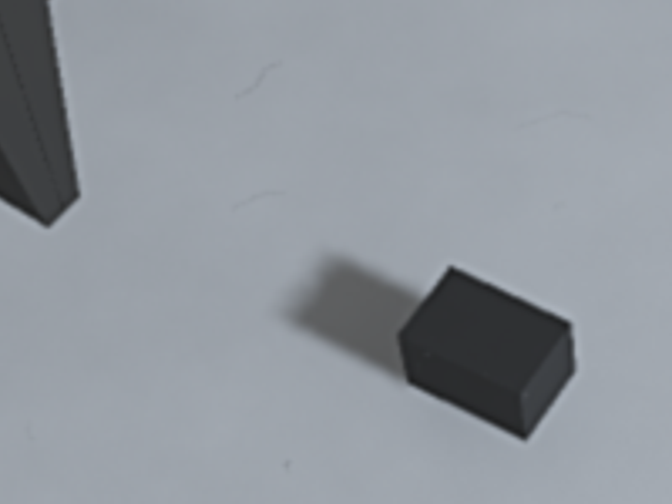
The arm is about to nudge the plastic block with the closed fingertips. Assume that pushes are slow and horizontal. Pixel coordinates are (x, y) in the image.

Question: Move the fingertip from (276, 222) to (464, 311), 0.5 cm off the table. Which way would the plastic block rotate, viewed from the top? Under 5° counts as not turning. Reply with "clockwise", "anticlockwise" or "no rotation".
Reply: clockwise

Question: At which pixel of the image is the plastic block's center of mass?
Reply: (488, 353)

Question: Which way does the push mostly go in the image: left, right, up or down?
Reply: right
